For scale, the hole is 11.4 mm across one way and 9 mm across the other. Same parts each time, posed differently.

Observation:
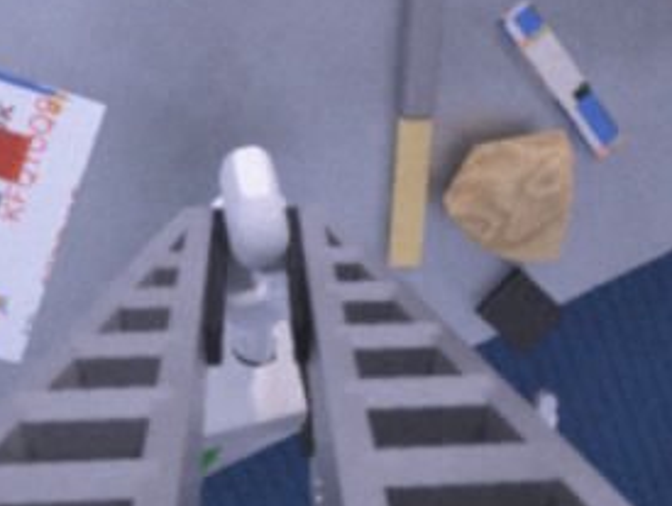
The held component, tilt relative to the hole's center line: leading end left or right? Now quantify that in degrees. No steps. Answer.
0.0°
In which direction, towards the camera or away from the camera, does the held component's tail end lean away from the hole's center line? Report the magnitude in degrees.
0.0°
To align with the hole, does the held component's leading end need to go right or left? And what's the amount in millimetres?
0.0 mm
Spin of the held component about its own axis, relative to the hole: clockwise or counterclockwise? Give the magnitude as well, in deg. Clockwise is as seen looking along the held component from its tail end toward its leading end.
0.0°
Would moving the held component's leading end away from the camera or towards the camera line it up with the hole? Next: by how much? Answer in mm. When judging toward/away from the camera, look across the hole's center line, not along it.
0.0 mm
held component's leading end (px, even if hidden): (257, 339)

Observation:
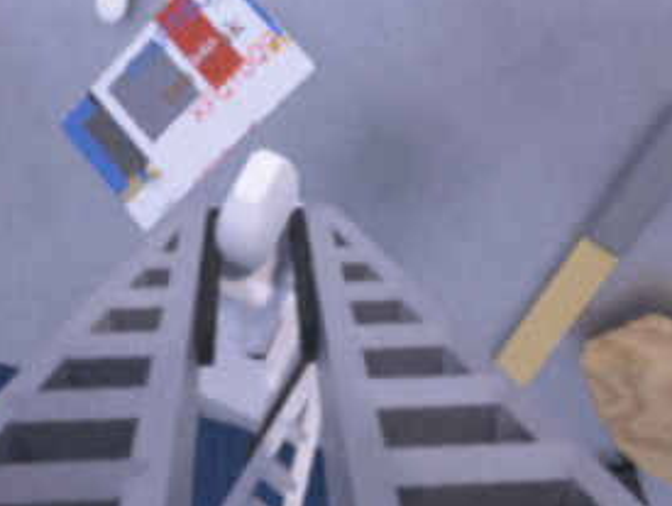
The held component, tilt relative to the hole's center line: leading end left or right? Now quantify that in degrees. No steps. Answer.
0.0°
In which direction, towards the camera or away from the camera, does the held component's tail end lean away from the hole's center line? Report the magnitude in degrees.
0.1° towards
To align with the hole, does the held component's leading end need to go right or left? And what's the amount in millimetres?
0.1 mm left
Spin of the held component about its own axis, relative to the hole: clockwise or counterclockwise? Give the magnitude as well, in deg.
0.0°
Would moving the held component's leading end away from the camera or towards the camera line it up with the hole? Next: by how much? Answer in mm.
0.0 mm
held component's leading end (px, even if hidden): (260, 332)

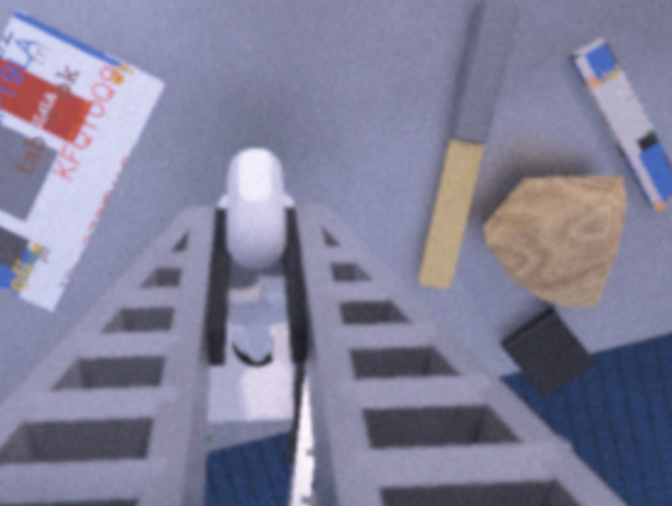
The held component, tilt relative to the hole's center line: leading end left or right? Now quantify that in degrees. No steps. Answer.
0.0°
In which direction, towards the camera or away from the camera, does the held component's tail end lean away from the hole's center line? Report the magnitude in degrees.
0.0°
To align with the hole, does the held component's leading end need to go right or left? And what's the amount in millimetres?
0.0 mm
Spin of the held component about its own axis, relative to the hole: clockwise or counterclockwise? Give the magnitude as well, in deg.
0.0°
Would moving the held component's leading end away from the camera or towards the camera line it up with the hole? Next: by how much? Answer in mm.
0.0 mm
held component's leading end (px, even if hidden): (257, 333)

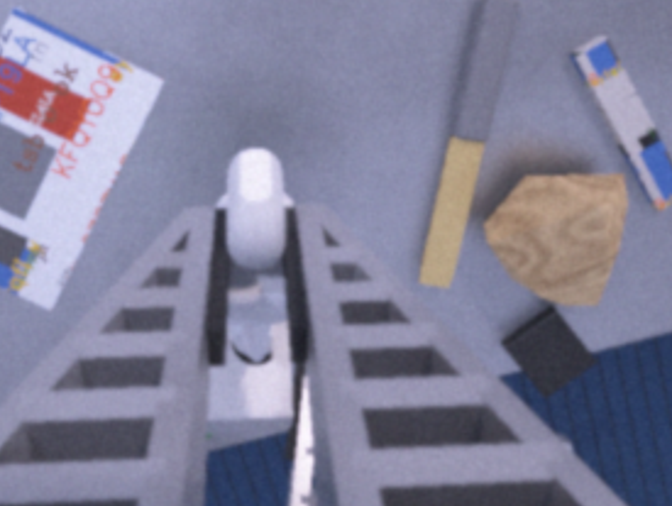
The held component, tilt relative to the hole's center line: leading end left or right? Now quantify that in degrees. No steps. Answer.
0.2° left
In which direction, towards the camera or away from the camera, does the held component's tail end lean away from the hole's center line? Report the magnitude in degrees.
0.0°
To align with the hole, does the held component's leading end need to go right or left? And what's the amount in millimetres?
0.0 mm
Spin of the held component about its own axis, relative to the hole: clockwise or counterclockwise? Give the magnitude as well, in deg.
0.0°
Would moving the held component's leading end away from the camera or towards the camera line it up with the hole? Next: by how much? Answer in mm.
0.0 mm
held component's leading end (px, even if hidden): (256, 334)

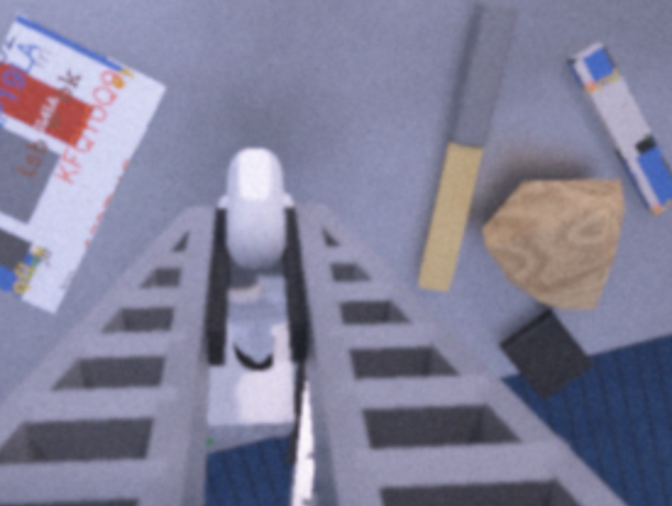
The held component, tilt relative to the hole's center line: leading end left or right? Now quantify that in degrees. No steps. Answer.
0.3° right
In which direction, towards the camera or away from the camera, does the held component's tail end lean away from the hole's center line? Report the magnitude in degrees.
0.2° away
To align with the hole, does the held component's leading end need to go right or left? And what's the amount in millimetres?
0.0 mm
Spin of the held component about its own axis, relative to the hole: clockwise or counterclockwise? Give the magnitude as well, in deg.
0.0°
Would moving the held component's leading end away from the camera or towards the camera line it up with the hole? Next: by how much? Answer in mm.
0.1 mm away
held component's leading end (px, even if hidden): (258, 334)

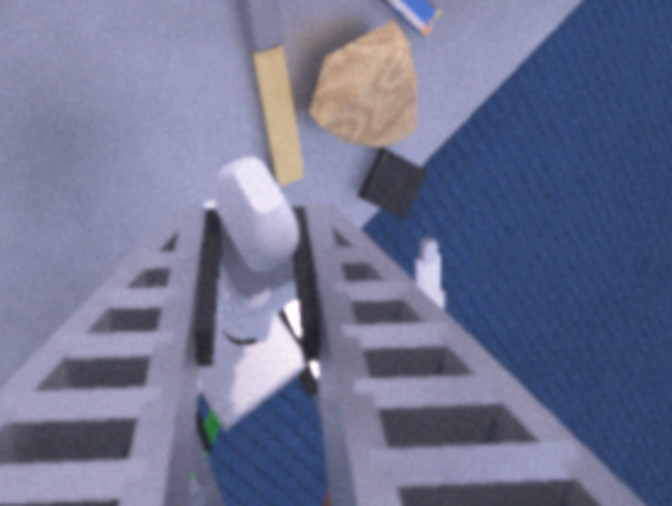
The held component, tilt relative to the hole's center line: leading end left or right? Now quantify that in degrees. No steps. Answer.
0.9° right
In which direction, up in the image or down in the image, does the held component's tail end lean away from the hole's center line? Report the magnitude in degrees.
1.1° up
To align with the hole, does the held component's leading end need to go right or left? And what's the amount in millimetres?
1.0 mm right
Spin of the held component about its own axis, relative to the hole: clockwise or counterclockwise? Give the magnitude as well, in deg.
5.9° clockwise
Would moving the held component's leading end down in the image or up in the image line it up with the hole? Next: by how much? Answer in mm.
1.6 mm up
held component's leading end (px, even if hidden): (243, 316)
